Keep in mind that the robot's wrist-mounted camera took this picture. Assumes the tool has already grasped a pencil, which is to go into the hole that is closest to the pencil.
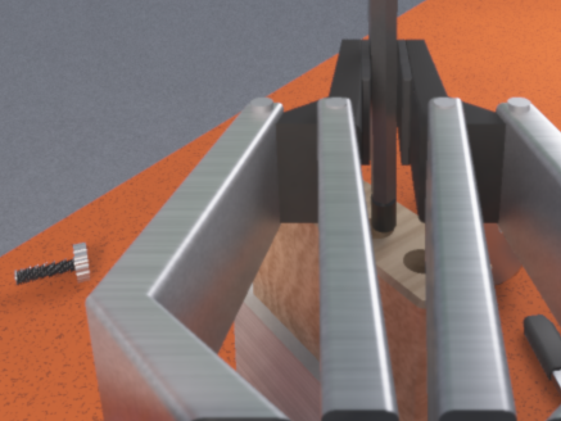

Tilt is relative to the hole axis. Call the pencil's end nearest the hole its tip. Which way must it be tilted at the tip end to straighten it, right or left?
left

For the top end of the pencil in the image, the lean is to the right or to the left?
left

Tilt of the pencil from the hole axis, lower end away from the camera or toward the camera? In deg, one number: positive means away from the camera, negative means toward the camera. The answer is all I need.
11

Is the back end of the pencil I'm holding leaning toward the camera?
Yes.

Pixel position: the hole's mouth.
(376, 228)

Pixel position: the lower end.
(383, 225)

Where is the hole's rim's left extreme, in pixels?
(358, 227)

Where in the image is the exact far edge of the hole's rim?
(376, 217)

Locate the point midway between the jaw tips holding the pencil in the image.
(382, 78)

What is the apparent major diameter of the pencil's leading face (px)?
19 px

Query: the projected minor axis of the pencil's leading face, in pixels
14 px

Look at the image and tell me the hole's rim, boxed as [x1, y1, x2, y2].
[358, 217, 394, 238]

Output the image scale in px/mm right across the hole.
3.2

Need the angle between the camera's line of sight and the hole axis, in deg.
55 deg

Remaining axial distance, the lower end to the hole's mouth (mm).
1.6 mm

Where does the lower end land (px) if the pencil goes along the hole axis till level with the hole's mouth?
(383, 229)
